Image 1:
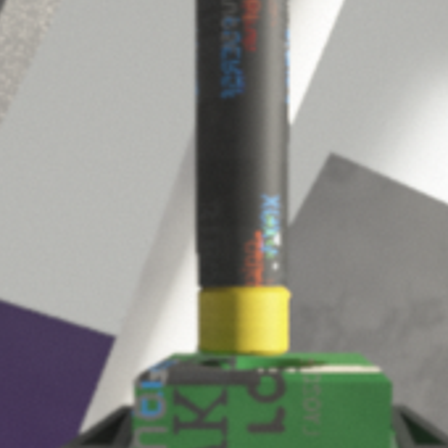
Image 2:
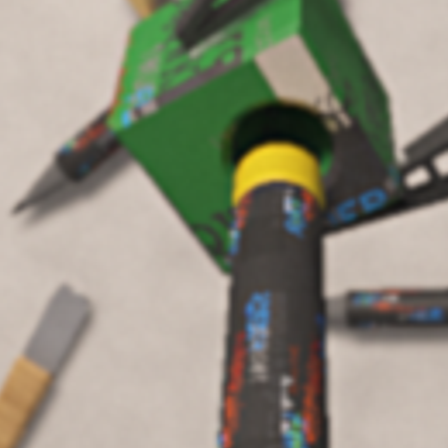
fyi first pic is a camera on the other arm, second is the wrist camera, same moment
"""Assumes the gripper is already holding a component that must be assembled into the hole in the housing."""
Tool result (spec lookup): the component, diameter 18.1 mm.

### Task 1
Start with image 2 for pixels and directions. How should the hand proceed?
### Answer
Move the component 5.5 mm towards the camera. Then guide it straight in.
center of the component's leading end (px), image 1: [241, 352]
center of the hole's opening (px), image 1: [264, 363]
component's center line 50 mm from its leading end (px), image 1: [242, 92]
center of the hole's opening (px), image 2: [282, 153]
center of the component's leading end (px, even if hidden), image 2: [279, 181]
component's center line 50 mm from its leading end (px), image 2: [276, 342]
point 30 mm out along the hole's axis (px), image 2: [280, 241]
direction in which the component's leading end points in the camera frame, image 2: [0.01, -0.72, 0.70]
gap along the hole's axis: 1.8 mm
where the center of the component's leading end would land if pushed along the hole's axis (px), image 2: [279, 176]
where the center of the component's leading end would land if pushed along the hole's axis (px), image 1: [241, 361]
